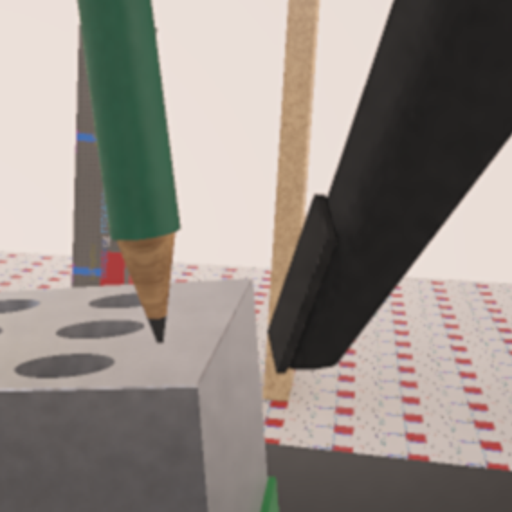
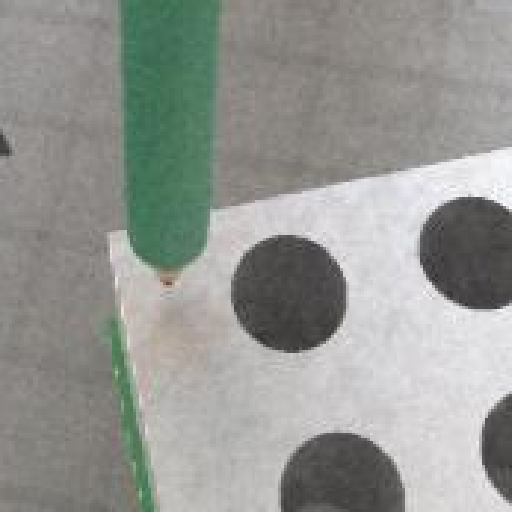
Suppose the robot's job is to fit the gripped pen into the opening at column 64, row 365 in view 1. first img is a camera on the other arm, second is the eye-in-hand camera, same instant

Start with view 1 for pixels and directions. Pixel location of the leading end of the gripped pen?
[160, 342]
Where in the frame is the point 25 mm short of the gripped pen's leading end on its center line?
[139, 187]
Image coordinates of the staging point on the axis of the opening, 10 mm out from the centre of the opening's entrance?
[58, 306]
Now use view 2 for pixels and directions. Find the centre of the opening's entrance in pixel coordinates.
[289, 292]
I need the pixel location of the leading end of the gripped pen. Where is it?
[167, 283]
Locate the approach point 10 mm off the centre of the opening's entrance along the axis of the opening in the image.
[292, 269]
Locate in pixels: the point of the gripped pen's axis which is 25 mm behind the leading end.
[168, 207]
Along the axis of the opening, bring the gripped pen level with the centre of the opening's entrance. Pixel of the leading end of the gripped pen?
[167, 292]
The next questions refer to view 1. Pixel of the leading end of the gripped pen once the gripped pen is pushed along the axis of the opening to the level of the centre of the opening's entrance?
[162, 368]
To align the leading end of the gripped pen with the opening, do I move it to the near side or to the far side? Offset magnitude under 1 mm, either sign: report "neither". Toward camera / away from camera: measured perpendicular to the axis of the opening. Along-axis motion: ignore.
Far side
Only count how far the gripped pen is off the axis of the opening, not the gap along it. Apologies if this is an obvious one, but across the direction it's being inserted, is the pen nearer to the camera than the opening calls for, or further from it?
nearer
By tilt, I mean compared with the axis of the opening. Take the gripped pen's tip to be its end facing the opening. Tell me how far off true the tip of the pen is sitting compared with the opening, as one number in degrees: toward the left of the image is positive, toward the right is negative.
-2.8°
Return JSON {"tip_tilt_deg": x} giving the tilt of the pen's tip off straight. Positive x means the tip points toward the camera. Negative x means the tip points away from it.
{"tip_tilt_deg": -3.0}
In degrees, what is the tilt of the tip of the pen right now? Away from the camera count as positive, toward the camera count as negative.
+3.0°
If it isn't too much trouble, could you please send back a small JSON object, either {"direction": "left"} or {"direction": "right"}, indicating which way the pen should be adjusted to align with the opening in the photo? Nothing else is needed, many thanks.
{"direction": "left"}
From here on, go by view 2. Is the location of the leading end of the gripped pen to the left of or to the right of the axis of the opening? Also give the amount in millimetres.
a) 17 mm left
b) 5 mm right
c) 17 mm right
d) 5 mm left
a
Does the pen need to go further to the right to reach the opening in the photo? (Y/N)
Y
